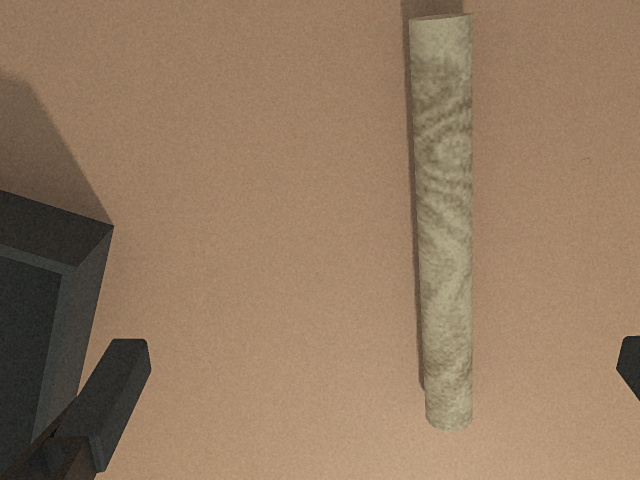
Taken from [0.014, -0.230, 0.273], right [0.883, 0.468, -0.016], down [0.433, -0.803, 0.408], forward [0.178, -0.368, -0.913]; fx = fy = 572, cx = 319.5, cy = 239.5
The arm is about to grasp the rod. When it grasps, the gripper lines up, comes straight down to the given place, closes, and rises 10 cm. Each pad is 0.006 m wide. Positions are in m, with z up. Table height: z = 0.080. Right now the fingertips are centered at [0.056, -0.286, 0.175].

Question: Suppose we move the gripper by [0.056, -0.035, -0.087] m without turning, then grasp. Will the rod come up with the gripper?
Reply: Yes

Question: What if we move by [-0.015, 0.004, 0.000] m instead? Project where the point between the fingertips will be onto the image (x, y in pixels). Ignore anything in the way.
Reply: [328, 308]

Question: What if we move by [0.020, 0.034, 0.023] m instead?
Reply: [620, 331]
